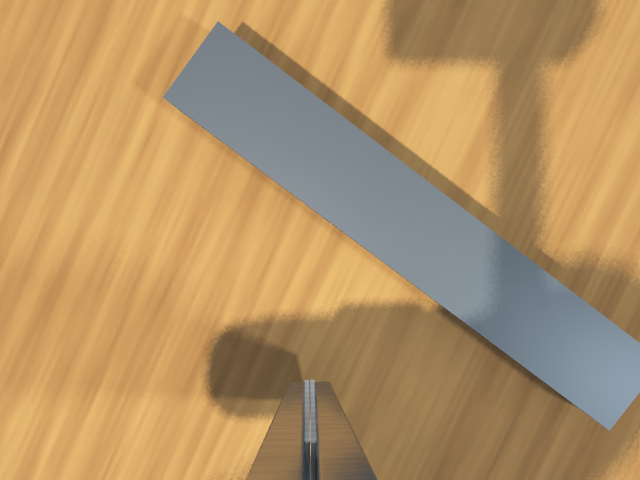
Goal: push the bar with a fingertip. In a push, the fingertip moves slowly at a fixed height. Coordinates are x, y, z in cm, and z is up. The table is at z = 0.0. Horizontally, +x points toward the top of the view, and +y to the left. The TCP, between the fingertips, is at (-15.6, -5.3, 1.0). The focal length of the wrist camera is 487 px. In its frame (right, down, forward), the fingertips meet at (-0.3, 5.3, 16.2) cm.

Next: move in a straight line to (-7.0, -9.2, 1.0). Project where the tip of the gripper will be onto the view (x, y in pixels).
(430, 137)

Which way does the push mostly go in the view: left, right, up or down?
up

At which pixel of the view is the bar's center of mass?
(414, 232)

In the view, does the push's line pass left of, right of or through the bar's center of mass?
Left of it

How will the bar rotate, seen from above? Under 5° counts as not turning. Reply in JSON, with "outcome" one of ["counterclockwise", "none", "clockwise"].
{"outcome": "clockwise"}

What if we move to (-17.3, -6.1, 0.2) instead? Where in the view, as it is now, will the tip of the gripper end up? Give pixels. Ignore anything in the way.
(331, 437)

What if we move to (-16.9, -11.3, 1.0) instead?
(488, 434)
